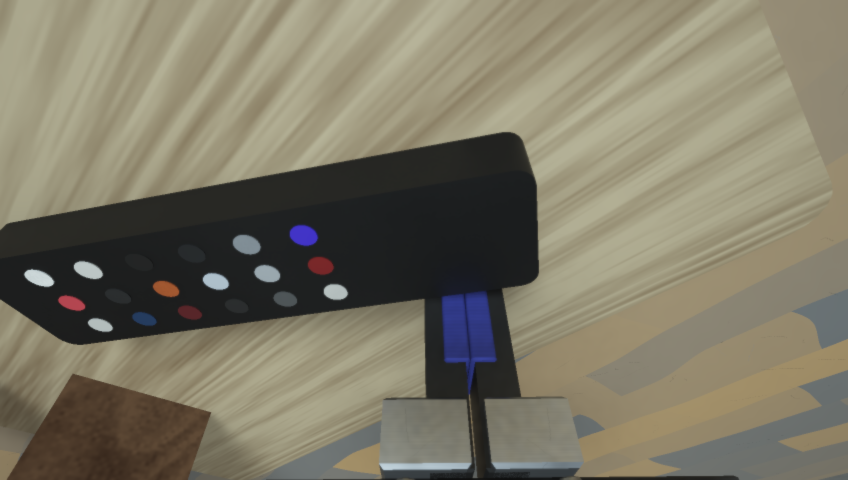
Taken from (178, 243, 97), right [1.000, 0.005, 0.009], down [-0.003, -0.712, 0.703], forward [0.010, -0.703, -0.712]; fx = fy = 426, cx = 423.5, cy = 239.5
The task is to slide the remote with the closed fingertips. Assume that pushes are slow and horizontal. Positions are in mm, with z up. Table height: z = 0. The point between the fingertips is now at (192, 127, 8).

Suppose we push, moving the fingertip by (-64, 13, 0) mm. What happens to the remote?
It slides along with almost no turn.

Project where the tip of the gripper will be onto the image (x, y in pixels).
(262, 275)

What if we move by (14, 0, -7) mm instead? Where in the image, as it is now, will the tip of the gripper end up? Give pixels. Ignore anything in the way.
(499, 283)

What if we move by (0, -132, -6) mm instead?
(444, 433)
